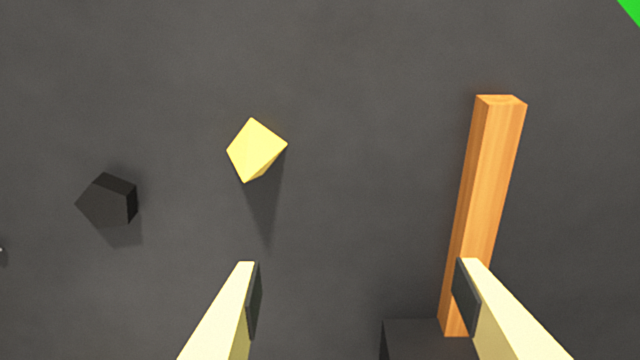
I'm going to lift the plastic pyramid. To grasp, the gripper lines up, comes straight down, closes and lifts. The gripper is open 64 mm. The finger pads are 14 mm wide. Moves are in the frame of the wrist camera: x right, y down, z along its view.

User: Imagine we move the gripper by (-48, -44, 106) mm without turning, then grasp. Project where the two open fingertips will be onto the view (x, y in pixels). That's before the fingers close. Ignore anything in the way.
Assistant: (207, 161) and (314, 159)

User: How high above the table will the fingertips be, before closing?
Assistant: 30 mm

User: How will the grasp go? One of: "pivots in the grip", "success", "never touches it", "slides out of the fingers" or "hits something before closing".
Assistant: success
